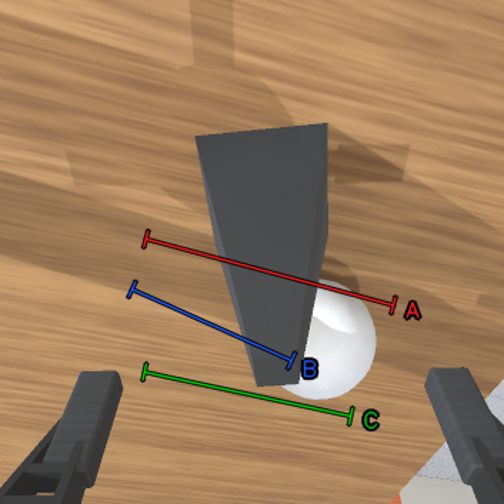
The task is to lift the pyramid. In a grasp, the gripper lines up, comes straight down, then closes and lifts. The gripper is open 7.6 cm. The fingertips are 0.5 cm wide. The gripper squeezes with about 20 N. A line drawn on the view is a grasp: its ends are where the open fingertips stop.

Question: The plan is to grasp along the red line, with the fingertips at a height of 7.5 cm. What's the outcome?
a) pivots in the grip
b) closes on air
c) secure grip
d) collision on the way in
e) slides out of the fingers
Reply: e
